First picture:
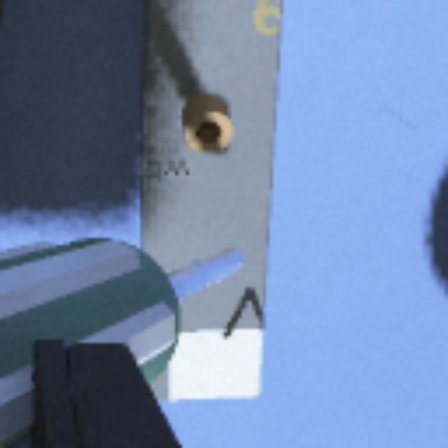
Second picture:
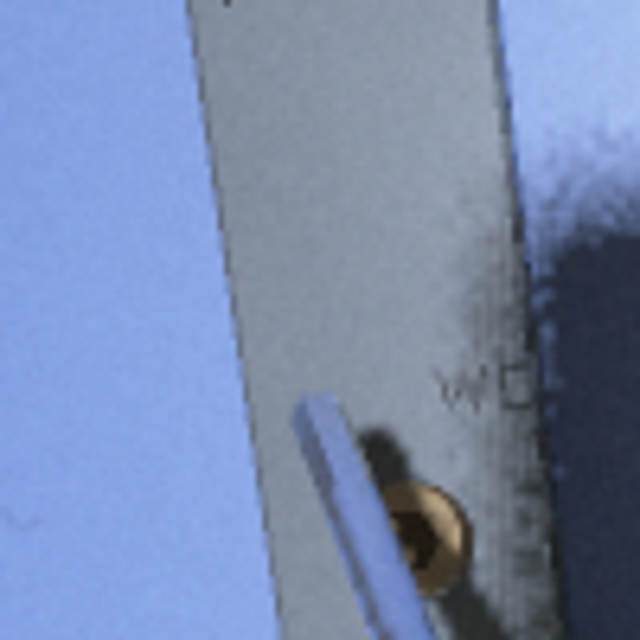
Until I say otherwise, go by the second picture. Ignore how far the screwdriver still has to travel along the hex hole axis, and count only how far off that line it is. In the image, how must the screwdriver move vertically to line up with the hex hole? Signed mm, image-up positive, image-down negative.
-6.8 mm

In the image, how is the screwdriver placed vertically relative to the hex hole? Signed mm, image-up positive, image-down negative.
+6.8 mm

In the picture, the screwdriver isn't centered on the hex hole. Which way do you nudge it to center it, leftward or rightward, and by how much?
Rightward, 0.8 mm

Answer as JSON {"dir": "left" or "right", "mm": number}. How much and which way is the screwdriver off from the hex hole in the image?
{"dir": "left", "mm": 0.8}

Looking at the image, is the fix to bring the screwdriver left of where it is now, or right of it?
The fix is to bring it right.

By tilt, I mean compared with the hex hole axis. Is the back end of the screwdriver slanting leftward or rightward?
It slants rightward.

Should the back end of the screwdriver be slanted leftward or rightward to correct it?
It should be slanted leftward.

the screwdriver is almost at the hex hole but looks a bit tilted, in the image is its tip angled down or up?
its tip is angled up.

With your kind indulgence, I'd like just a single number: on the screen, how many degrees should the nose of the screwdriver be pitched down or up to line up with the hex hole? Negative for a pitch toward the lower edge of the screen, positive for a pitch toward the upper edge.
-28°
